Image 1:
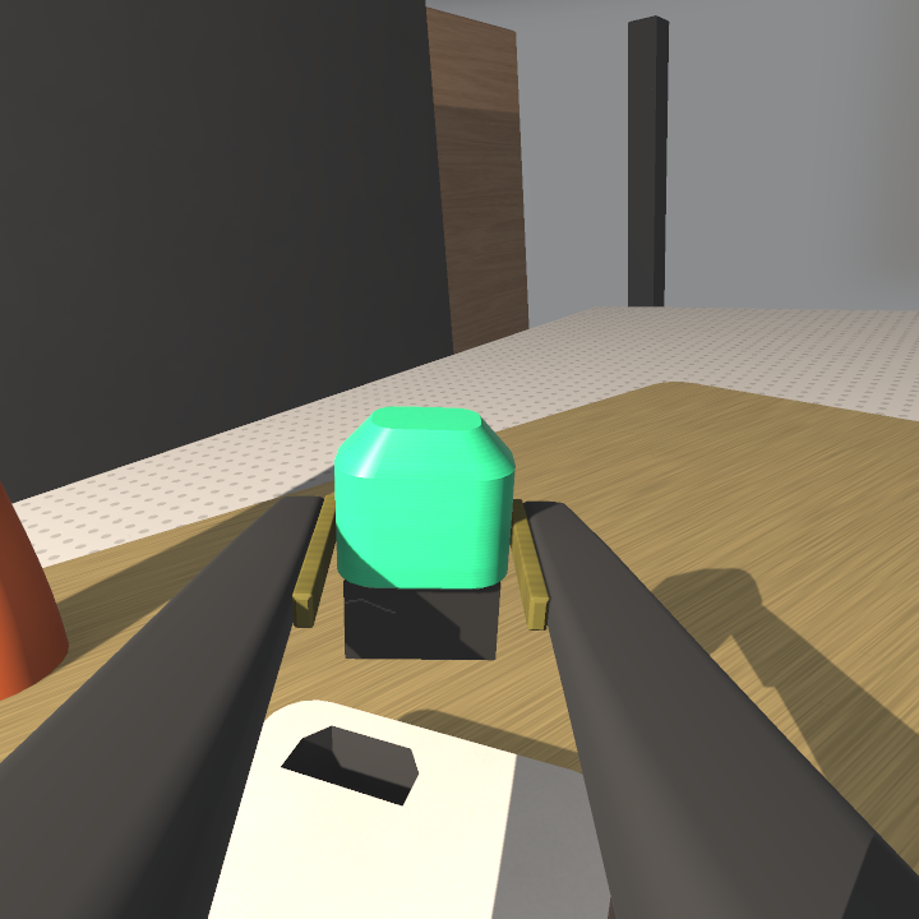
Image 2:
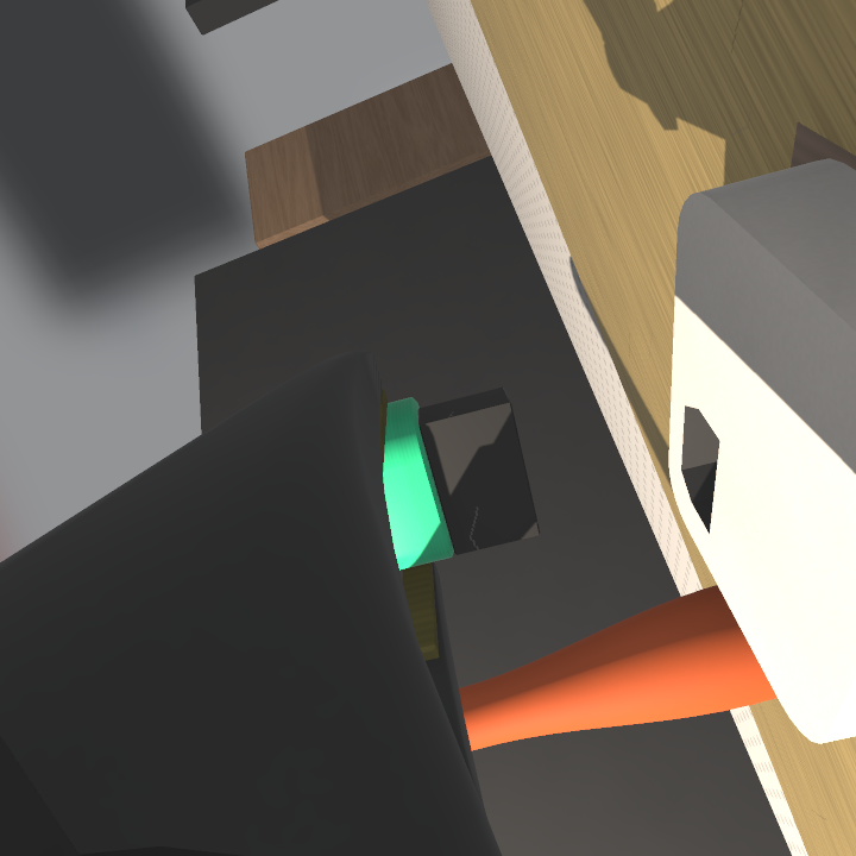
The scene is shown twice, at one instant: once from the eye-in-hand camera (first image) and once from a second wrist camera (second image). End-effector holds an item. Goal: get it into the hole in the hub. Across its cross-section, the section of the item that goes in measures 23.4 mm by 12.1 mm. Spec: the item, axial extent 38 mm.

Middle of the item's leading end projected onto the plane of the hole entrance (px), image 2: (699, 410)
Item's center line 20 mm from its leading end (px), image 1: (423, 527)
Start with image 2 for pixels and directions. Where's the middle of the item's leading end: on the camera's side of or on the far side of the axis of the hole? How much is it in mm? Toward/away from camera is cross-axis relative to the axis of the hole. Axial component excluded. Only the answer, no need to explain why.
8 mm to the camera's side
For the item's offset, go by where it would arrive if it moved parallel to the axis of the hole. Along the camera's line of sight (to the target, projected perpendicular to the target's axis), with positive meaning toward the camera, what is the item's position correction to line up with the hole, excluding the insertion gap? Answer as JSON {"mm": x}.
{"mm": -8}
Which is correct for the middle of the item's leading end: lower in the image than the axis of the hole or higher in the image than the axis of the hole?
Higher
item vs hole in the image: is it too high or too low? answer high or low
high
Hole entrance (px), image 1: (355, 760)
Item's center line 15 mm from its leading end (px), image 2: (430, 477)
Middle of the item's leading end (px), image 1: (421, 637)
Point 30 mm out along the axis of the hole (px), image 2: (526, 505)
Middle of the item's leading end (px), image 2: (520, 455)
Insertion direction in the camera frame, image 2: [0.97, -0.24, -0.05]
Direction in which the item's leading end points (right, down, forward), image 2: [0.97, -0.24, -0.05]
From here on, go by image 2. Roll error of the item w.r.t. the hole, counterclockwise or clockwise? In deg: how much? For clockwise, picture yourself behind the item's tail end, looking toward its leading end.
21° counterclockwise
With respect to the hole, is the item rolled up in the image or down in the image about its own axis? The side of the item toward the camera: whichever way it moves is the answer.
Up
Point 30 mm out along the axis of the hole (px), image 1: (353, 621)
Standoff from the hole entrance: 29 mm
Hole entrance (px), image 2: (697, 464)
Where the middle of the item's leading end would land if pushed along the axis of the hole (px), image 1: (417, 774)
